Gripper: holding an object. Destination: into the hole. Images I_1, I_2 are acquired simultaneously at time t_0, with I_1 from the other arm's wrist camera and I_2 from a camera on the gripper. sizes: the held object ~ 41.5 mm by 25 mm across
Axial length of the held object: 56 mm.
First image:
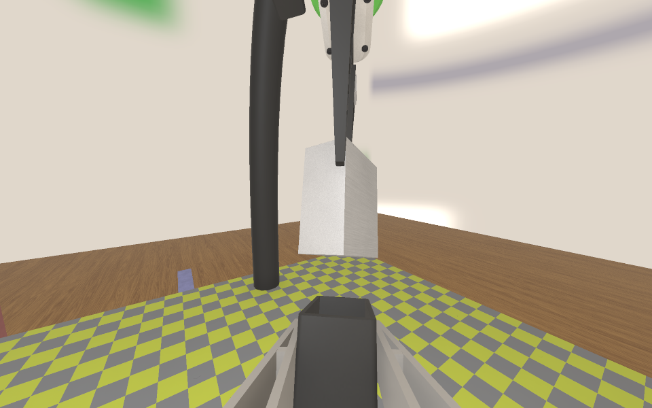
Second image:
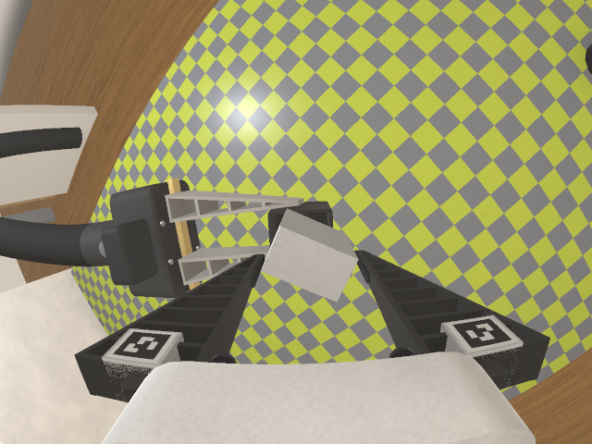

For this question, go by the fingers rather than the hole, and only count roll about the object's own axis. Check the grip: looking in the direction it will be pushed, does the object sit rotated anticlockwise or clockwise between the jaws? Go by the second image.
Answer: It sits rotated clockwise between the jaws.
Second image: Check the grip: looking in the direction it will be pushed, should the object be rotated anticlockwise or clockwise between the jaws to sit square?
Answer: It should be rotated anticlockwise between the jaws.
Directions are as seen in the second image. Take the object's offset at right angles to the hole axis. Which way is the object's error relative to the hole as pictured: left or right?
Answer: Right
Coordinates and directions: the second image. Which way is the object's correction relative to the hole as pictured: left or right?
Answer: Left
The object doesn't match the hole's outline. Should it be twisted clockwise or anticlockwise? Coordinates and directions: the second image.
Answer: anticlockwise
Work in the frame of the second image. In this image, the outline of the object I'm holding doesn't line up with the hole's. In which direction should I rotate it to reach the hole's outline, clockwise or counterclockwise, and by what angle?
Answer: Counterclockwise, 25.9°.
